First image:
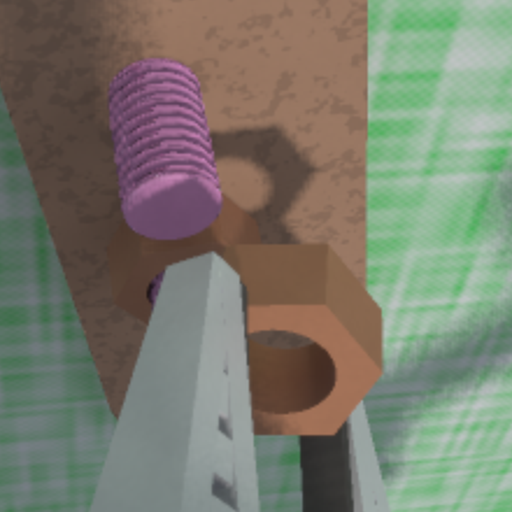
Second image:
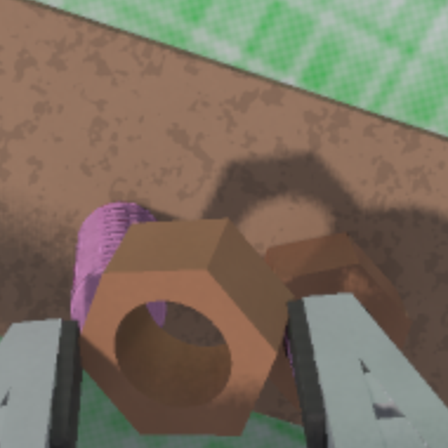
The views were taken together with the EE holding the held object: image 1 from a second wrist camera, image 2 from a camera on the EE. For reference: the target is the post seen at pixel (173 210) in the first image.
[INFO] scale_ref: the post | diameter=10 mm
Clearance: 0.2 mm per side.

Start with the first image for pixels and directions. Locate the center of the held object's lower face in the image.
[282, 308]
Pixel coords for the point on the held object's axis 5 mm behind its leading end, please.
[279, 345]
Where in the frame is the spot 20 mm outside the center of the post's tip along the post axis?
[204, 388]
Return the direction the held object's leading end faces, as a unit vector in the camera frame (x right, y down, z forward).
[0.11, -0.61, 0.78]
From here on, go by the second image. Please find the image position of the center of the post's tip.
[118, 310]
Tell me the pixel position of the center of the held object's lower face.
[197, 297]
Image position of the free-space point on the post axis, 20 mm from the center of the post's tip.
[116, 425]
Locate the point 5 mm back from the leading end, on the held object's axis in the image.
[183, 329]
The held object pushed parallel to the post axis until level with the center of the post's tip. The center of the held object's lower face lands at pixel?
[191, 249]
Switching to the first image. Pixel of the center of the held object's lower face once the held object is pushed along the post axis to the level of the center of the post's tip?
[263, 225]
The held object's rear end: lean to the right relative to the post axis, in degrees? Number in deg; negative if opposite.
-13
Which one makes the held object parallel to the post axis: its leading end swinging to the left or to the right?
left
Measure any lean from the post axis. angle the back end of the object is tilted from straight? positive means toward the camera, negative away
+15°
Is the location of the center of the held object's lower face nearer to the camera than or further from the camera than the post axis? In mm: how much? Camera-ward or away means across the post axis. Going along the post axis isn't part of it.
further, 5.1 mm
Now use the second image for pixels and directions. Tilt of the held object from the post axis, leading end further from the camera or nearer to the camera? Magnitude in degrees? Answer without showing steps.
nearer, 7°
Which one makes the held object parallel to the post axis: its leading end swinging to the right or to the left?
left
